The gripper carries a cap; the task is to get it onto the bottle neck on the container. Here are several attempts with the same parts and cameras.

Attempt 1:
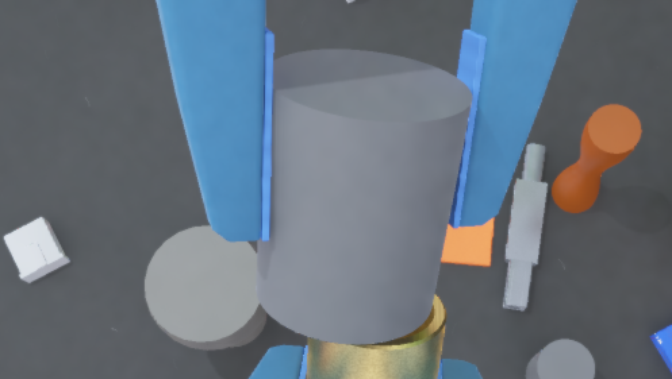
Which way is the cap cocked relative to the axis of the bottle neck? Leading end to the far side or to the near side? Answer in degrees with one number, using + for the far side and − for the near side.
0.7

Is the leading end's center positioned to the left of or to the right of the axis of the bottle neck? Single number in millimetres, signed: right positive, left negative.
-5.0

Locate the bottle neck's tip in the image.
(378, 306)

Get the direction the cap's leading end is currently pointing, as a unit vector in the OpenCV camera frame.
[-0.12, 0.81, 0.57]

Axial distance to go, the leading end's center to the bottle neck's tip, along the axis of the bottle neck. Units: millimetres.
2.9 mm

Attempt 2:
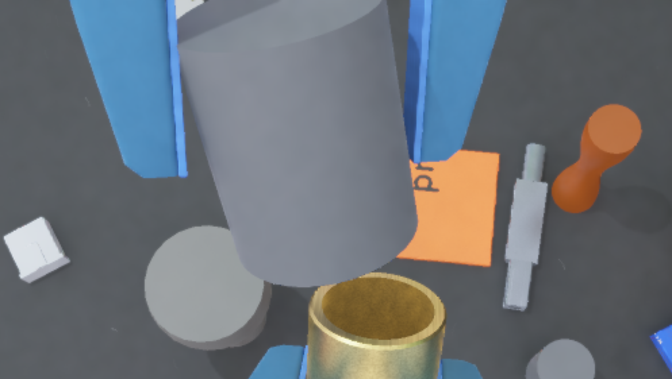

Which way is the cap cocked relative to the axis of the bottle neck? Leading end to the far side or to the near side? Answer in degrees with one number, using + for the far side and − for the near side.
4.5

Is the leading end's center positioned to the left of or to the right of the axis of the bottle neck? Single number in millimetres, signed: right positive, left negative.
-7.9

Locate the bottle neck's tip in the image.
(378, 306)

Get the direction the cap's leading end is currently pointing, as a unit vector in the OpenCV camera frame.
[0.16, 0.77, 0.61]

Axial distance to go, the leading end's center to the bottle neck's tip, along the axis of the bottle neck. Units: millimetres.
11.5 mm
